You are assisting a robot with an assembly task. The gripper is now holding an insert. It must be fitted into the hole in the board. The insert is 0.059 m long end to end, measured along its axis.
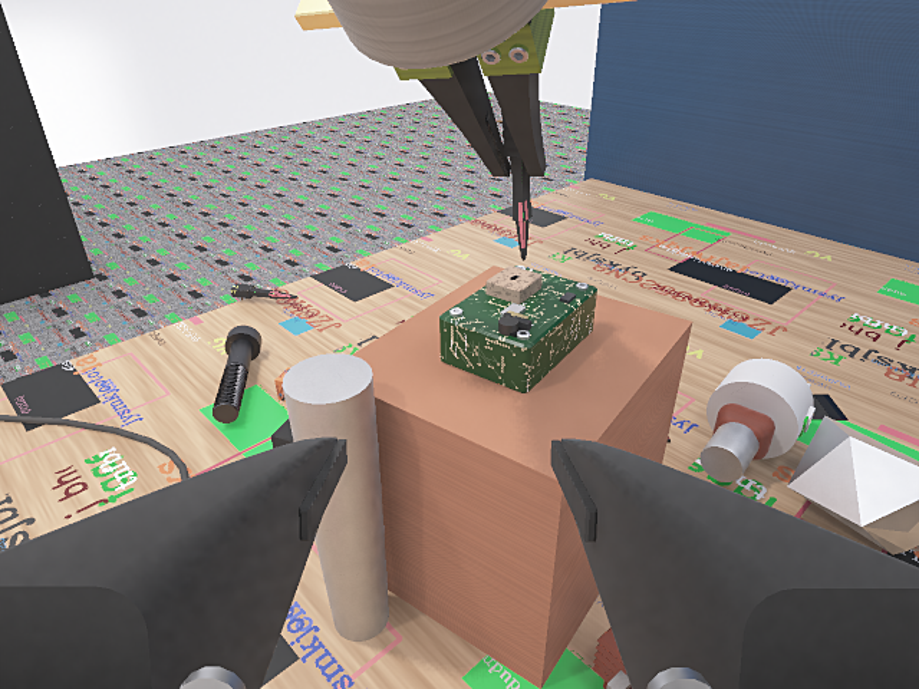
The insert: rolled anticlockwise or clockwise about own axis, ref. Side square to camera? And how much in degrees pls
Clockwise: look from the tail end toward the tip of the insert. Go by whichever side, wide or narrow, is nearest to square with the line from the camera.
Unclear from this view: somewhere between 52° clockwise and 16° anticlockwise. I'd look again from closer, or from another side.
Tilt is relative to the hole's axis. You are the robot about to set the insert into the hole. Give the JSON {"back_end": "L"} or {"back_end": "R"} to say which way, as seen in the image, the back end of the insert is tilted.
{"back_end": "L"}
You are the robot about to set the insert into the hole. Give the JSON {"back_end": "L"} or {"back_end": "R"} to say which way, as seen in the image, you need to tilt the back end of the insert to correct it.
{"back_end": "R"}
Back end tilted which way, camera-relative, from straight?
Away from the camera.
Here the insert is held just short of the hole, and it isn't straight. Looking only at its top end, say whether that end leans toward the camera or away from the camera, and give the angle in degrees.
Away from the camera, 3°
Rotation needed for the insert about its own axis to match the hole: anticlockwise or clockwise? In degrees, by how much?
Unclear from this view: somewhere between 14° clockwise and 54° anticlockwise. A closer look or another angle would help.
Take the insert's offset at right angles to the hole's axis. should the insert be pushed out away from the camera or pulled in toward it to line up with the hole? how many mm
pulled in toward the camera, 3 mm
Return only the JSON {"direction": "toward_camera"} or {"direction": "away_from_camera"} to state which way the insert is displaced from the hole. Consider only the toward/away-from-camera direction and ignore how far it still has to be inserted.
{"direction": "away_from_camera"}
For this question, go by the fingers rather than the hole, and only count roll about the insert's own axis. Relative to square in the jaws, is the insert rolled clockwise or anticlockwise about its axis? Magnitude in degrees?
Unclear from this view: somewhere between 44° clockwise and 24° anticlockwise. I'd look again from closer, or from another side.
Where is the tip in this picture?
(523, 260)
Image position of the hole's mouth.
(514, 277)
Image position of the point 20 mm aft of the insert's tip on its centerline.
(522, 211)
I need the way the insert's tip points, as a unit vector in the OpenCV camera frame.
[0.08, 0.88, 0.47]
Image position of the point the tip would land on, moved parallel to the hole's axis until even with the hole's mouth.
(523, 274)
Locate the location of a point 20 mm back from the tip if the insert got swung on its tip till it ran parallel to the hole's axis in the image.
(526, 212)
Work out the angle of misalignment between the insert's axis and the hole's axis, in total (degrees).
6
